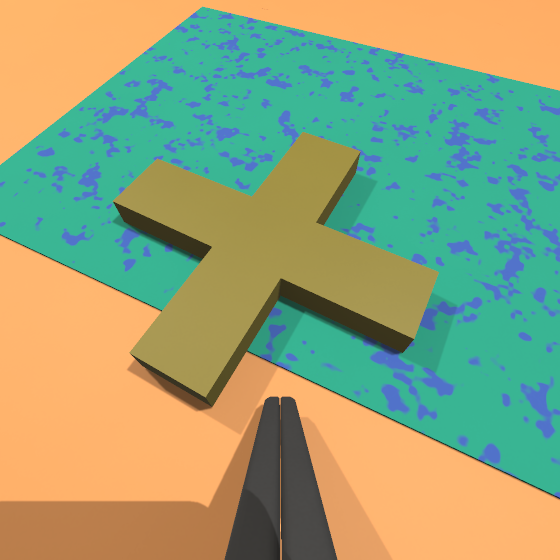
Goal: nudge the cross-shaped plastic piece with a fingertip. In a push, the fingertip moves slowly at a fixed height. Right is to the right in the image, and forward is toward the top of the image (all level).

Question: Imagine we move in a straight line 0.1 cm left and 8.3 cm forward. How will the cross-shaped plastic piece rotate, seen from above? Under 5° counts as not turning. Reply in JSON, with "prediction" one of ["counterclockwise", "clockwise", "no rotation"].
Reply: {"prediction": "counterclockwise"}
